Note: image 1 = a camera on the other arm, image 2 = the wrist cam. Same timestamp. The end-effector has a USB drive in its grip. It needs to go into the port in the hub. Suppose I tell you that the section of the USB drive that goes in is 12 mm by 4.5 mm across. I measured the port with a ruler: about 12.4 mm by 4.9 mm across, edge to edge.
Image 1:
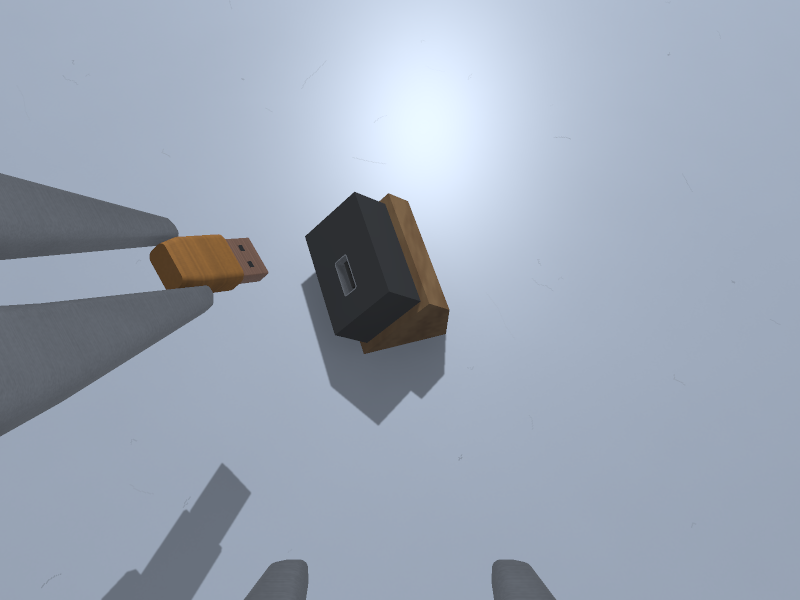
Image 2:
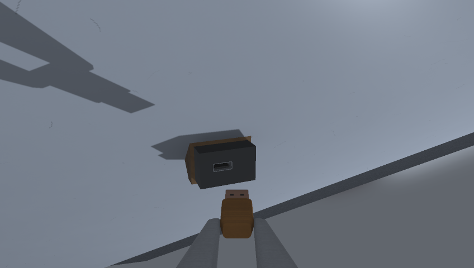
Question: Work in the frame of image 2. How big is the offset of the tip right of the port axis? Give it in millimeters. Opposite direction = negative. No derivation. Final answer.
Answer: -4.6
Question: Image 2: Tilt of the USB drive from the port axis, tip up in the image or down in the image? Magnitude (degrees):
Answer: 1 degree up
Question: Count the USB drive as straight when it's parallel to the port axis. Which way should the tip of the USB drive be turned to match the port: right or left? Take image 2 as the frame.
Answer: Left
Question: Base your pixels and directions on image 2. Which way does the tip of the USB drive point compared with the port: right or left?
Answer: Right
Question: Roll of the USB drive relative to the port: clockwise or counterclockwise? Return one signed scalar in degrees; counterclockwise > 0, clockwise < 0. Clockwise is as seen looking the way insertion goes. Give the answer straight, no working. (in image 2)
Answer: 0
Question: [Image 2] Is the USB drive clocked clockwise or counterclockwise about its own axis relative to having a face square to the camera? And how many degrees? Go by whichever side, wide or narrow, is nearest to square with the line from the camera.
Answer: 0 degrees
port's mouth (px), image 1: (345, 275)
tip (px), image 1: (254, 259)
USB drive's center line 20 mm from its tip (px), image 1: (204, 264)
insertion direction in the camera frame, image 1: [0.67, 0.20, 0.71]
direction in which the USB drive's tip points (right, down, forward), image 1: [0.51, -0.10, 0.85]
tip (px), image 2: (236, 193)
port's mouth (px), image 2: (222, 166)
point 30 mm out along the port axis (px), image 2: (240, 186)
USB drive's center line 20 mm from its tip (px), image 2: (236, 213)
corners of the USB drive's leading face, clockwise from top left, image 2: (225, 189), (248, 189), (248, 197), (225, 197)
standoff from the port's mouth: 37.3 mm
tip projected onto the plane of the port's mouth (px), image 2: (215, 167)
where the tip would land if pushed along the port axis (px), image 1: (349, 287)
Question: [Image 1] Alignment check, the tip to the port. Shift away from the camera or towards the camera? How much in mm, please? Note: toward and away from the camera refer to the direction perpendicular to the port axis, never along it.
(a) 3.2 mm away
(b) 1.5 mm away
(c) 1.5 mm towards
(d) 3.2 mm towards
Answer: a
